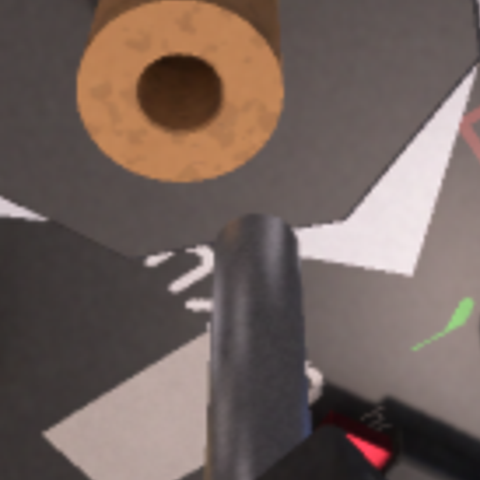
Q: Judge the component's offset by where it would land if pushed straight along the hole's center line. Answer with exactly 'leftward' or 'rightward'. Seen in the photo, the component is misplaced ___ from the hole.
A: rightward

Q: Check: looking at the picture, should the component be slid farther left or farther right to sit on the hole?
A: Farther left

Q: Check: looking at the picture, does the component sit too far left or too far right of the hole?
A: Too far right

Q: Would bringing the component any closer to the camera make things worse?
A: No

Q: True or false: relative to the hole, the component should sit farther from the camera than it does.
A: False
